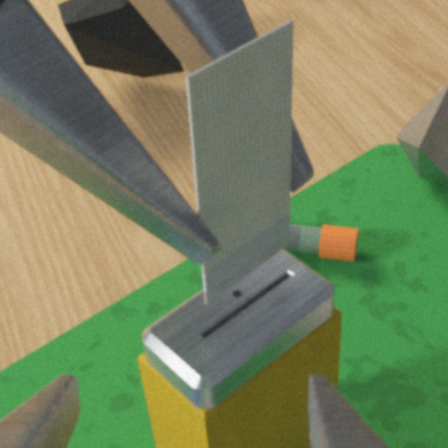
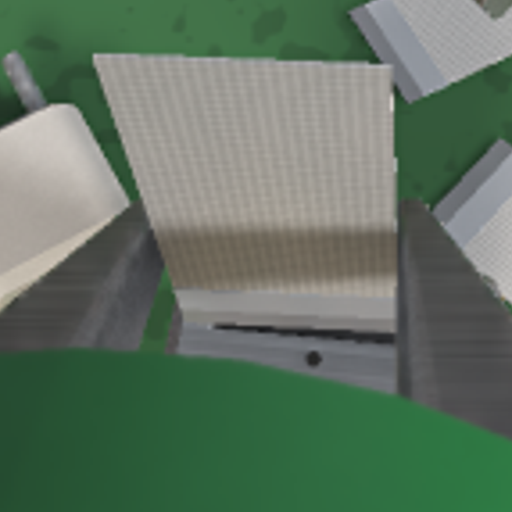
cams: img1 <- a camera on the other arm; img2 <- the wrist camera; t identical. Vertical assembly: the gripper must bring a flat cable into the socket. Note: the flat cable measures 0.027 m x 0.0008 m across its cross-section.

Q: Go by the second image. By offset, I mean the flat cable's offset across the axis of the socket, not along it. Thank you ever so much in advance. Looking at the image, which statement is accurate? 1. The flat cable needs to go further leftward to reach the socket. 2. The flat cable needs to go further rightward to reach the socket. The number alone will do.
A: 2
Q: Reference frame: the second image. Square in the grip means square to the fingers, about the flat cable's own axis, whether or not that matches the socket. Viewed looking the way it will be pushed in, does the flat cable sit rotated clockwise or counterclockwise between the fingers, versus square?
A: clockwise
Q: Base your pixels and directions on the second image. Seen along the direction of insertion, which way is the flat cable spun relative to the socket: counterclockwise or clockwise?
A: It's spun counterclockwise.
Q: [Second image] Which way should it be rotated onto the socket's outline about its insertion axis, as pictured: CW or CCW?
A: CW
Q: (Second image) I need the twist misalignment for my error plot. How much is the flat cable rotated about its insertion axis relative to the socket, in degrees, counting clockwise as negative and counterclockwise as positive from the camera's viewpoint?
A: 2°
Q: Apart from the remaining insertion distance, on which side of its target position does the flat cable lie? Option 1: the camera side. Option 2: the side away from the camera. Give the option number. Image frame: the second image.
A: 1
